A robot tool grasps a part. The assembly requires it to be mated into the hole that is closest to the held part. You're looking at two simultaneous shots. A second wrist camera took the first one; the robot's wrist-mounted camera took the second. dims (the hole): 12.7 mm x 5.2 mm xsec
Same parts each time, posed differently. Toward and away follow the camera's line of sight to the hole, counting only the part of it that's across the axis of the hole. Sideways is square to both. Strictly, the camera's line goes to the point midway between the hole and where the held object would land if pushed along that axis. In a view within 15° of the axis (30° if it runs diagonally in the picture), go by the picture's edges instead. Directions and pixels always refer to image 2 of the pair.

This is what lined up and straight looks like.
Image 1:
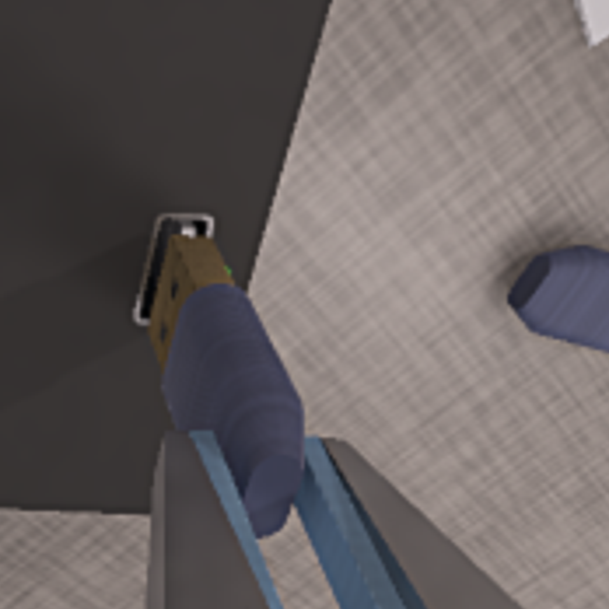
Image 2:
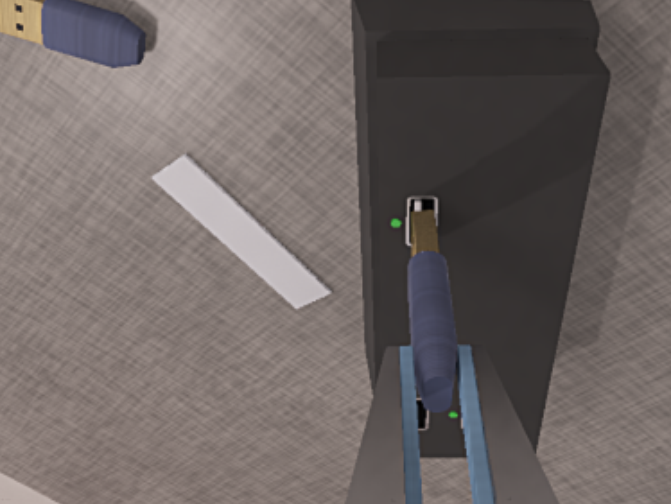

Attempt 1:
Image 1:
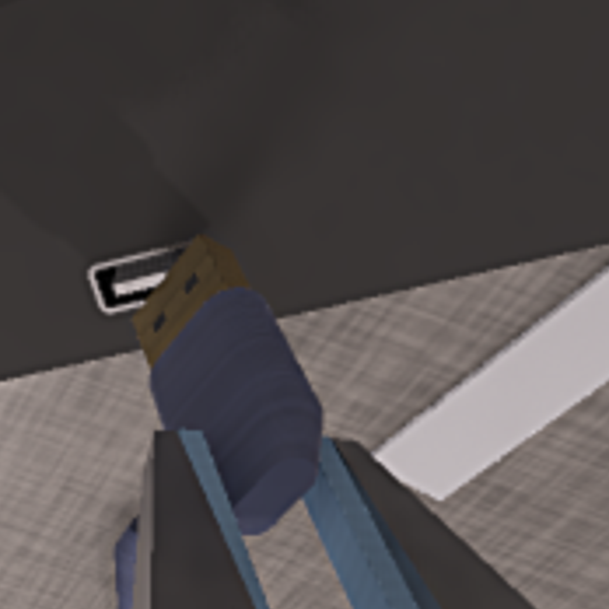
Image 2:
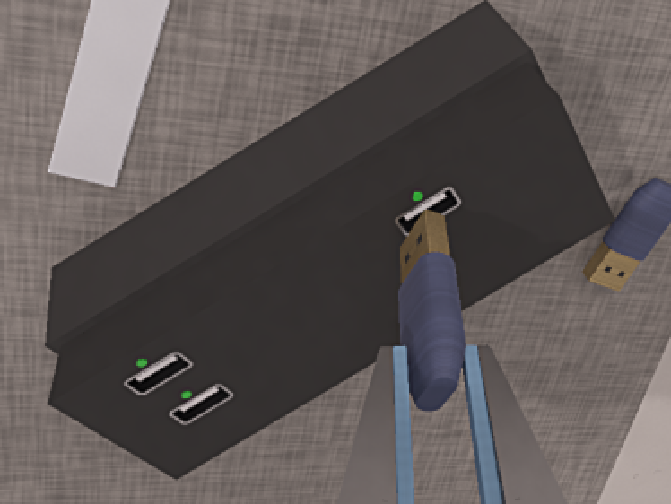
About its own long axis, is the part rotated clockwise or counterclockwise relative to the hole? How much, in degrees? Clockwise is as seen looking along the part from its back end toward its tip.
counterclockwise, 37.3 degrees
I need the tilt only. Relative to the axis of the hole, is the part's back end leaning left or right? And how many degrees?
left, 13.5 degrees
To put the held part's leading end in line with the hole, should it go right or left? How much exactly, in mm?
right, 3.0 mm
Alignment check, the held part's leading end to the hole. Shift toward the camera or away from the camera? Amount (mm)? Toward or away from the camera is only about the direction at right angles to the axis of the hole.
toward, 0.6 mm
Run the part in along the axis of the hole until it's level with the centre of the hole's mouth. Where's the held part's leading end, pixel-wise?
[416, 219]
